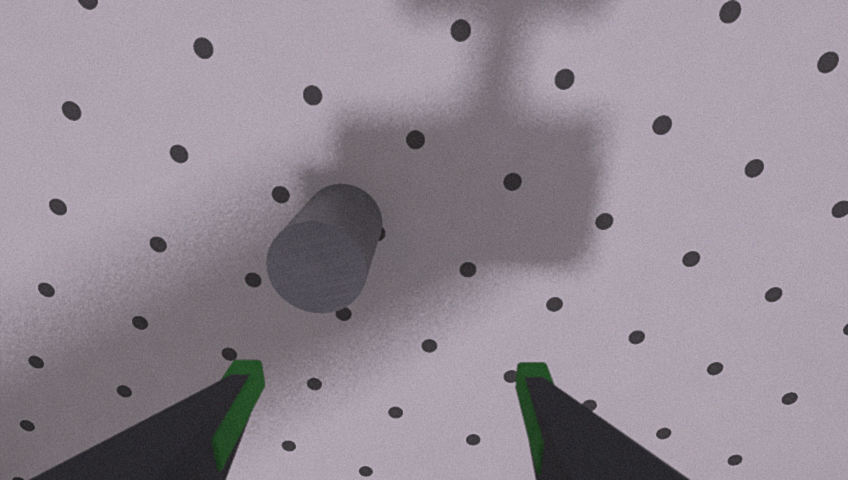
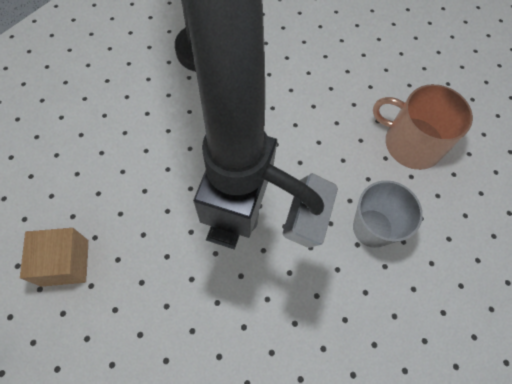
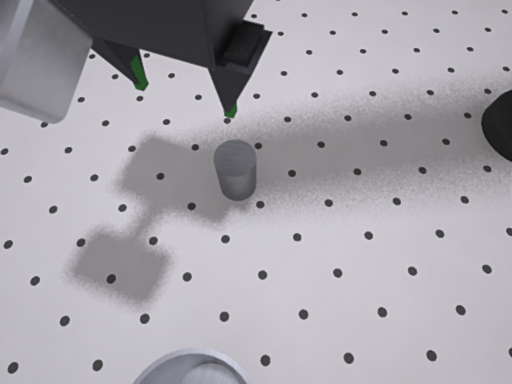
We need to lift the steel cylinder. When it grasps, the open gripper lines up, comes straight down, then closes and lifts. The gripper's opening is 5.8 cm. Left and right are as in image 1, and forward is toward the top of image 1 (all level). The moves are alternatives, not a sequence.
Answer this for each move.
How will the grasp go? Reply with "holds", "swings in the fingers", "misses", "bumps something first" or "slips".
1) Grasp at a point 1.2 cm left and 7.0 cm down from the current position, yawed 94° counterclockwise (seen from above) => slips
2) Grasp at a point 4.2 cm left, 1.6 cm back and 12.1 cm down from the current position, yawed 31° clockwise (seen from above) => bumps something first
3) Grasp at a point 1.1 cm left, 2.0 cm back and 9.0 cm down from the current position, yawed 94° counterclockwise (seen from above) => bumps something first
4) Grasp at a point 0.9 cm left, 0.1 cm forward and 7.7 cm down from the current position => bumps something first
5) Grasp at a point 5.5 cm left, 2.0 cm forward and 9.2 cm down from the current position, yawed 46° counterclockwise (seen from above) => misses
